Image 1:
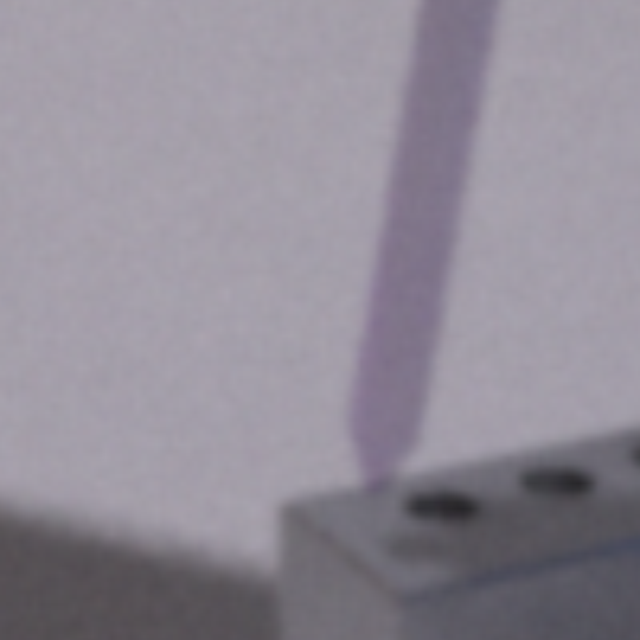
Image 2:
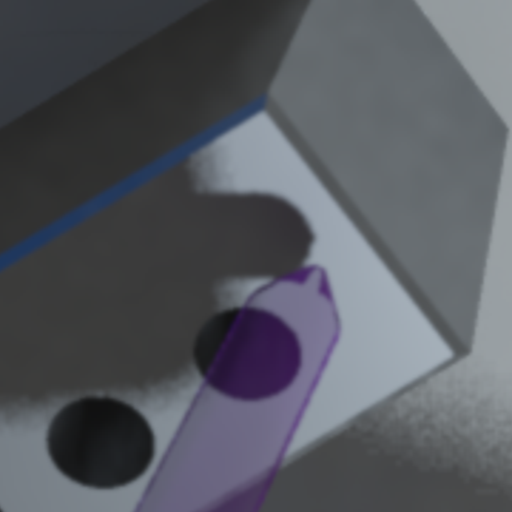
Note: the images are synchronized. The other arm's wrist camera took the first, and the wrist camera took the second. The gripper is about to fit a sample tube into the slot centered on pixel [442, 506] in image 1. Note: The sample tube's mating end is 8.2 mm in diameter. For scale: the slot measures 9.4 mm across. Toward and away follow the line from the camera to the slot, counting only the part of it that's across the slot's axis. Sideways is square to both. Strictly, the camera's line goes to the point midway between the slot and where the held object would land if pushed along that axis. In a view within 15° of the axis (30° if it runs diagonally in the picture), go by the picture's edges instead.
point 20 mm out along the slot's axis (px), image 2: (212, 449)
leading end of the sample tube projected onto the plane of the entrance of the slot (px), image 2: (324, 249)
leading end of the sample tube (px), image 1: (373, 491)
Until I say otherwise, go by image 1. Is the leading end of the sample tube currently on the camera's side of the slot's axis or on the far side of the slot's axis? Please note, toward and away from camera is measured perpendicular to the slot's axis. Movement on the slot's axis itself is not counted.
camera's side
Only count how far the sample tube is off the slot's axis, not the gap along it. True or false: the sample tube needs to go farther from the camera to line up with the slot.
True
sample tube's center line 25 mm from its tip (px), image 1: (412, 272)
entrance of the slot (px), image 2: (248, 354)
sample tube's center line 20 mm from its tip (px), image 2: (248, 409)
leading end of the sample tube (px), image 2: (315, 273)
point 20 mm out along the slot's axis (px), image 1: (444, 345)
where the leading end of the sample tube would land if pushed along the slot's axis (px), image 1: (373, 540)
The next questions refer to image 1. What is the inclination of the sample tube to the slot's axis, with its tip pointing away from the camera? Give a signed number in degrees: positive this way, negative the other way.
-11
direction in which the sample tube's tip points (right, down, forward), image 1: [-0.19, 0.95, 0.24]
